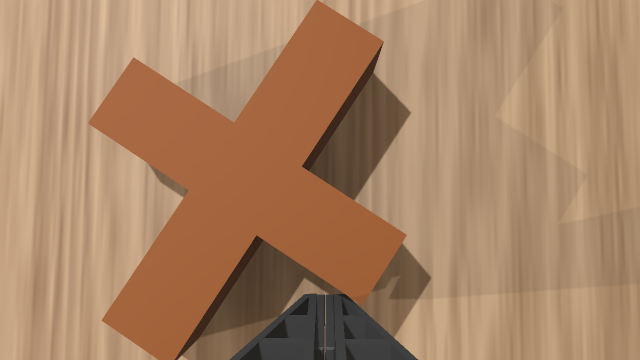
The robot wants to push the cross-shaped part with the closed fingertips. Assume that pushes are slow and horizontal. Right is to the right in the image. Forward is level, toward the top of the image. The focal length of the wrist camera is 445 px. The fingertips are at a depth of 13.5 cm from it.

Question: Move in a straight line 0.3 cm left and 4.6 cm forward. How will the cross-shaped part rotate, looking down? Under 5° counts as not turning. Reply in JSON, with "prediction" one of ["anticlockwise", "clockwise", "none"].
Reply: {"prediction": "anticlockwise"}
